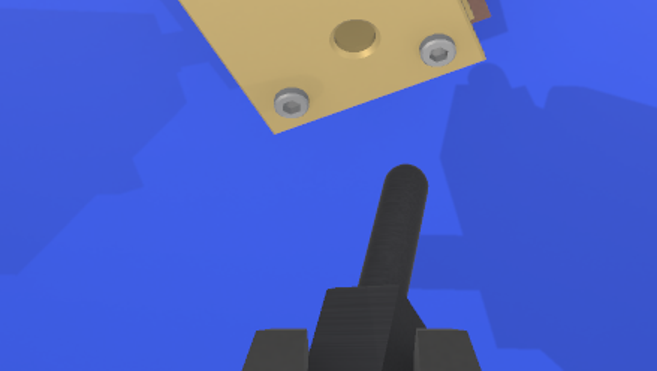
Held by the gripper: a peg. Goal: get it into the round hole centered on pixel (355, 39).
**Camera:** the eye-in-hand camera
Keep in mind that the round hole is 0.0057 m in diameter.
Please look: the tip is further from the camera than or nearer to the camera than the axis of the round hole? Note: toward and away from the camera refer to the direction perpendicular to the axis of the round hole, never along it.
further

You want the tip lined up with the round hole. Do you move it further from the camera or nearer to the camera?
nearer

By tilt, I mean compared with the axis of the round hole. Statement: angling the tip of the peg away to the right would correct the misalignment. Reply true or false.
false

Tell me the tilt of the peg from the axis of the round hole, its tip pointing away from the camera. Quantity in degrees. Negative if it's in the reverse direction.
-1

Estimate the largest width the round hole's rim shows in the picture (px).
42 px

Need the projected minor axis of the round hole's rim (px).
32 px

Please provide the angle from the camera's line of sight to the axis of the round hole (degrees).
40°

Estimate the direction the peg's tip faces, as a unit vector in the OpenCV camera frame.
[0.22, -0.63, 0.74]

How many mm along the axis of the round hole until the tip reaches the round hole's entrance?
18.4 mm

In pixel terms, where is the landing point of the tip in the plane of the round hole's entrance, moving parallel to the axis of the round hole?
(394, 69)
